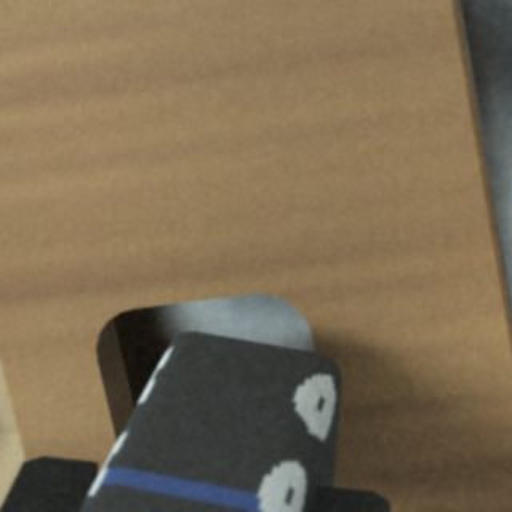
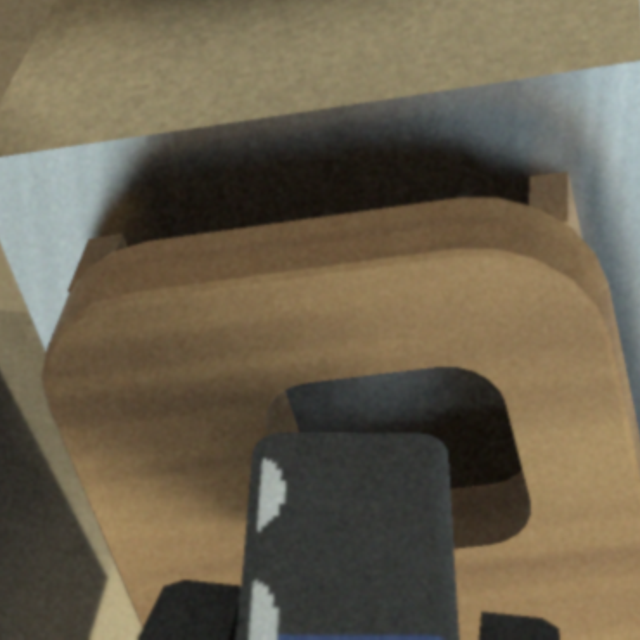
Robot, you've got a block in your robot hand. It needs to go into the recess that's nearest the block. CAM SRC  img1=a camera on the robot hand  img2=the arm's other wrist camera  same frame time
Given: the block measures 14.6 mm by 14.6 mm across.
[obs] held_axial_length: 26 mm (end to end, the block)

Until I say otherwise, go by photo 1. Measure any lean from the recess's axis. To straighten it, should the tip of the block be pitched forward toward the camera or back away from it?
The tip should be pitched back away from the camera.

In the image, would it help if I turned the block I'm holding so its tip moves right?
No

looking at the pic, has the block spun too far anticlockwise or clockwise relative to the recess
clockwise

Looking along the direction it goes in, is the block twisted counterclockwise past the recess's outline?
No.

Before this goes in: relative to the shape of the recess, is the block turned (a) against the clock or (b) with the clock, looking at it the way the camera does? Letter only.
b

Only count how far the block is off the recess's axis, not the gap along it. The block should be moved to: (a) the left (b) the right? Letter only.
a

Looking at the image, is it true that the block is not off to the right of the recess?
No

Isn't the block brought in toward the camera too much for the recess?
Yes
